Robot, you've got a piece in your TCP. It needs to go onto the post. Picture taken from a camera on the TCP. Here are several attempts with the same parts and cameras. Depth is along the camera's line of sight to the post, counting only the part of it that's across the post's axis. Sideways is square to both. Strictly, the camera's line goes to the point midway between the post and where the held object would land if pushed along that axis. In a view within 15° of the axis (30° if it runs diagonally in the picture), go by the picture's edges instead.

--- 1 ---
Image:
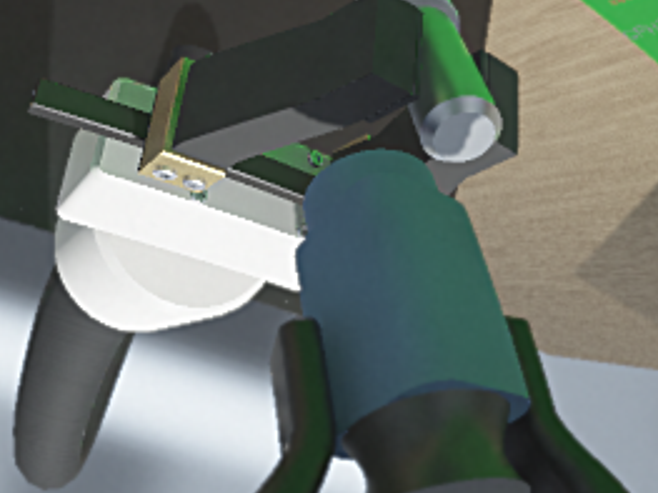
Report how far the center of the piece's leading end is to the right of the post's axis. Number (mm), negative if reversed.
-19.9

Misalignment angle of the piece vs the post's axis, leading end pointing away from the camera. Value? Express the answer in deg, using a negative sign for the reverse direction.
-2

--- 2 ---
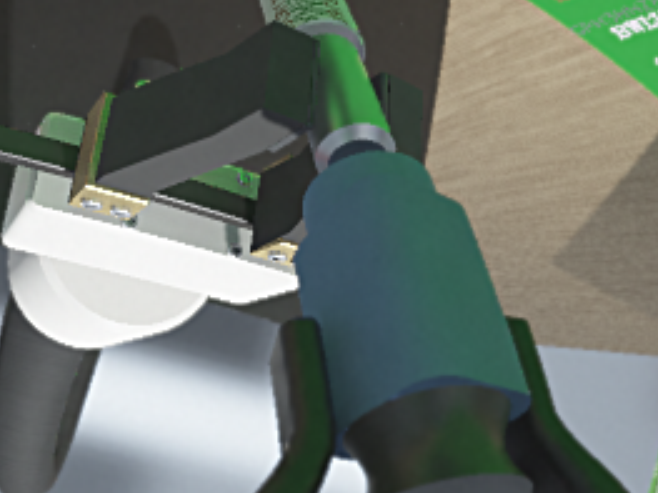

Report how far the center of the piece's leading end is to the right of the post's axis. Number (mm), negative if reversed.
-0.2

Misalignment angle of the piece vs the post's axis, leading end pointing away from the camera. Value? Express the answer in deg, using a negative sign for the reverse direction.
0

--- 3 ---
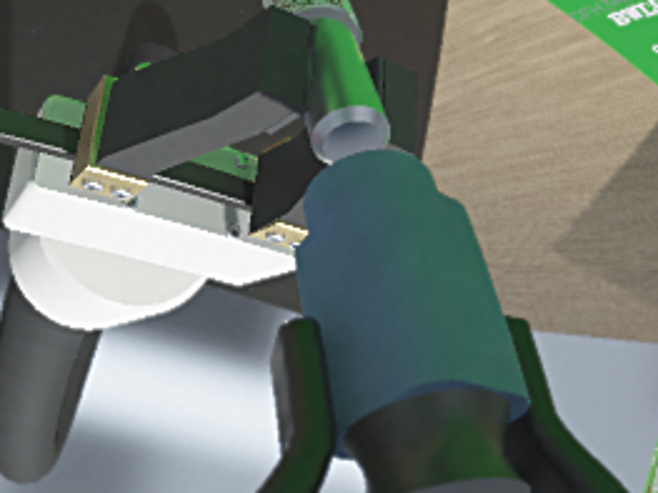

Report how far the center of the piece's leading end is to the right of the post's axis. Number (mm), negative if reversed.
0.0

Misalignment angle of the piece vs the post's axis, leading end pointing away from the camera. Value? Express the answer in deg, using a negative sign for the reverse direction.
0

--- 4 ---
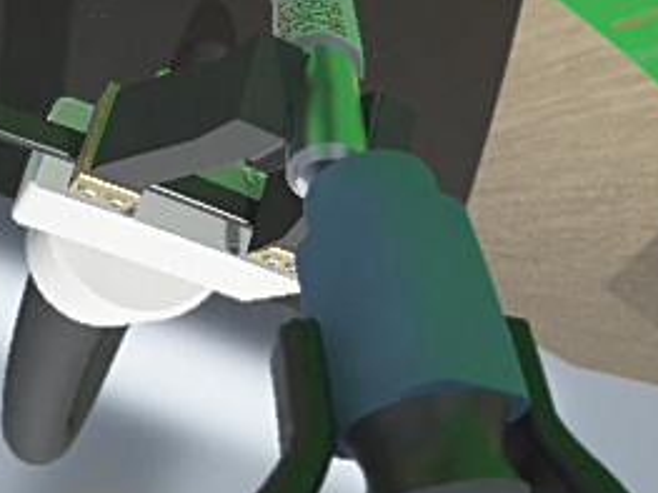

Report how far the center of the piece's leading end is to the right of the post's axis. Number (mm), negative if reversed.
7.2

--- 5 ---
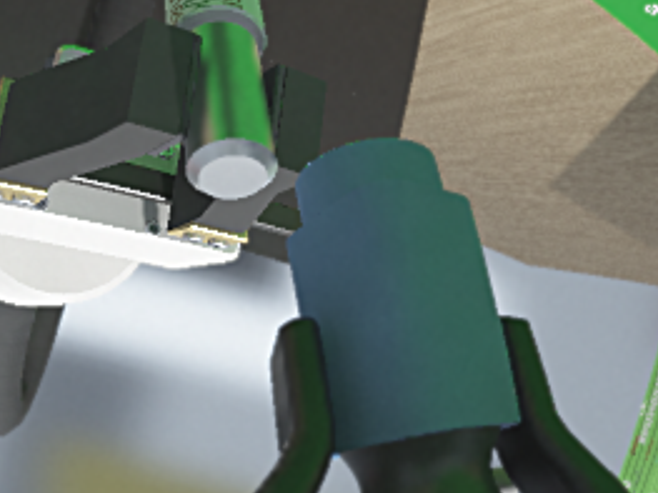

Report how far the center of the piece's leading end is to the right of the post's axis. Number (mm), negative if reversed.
22.3

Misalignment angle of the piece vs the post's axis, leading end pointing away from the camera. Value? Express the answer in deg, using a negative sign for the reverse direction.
-11

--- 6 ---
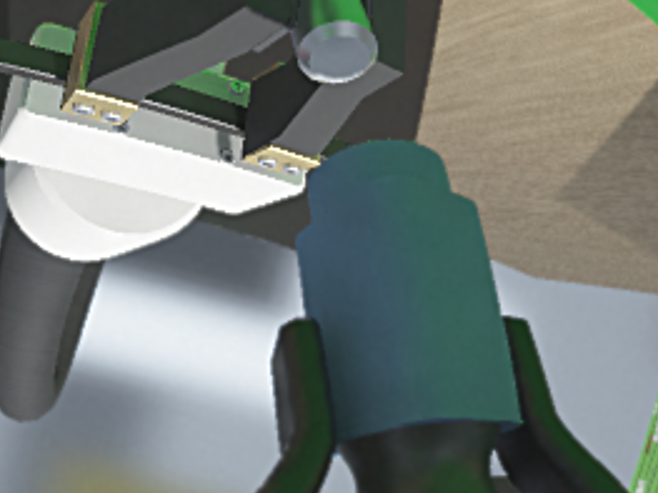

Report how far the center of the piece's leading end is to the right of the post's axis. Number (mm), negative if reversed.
0.4

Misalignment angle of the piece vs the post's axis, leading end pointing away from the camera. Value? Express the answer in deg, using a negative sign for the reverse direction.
-7

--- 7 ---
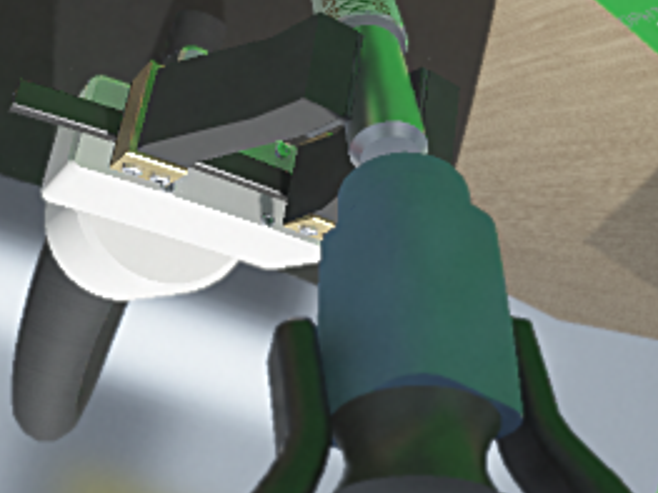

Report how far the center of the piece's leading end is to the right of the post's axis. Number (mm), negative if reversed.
0.9

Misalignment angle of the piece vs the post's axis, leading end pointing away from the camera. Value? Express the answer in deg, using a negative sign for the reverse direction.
6

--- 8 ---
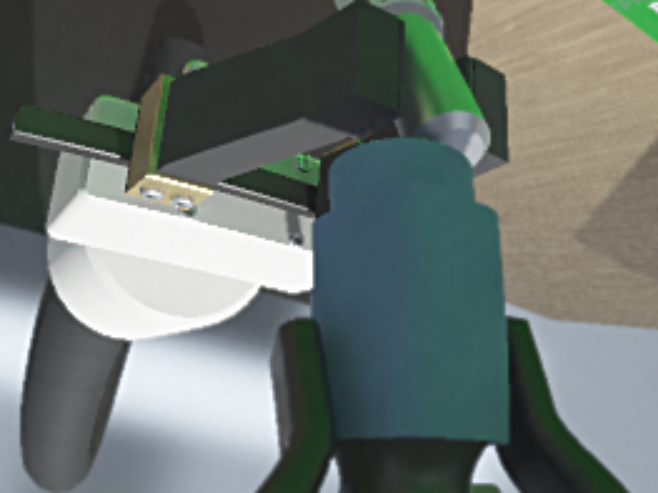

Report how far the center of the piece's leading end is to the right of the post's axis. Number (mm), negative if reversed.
-9.7

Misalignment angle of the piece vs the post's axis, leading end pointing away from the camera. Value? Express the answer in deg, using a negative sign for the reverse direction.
-14
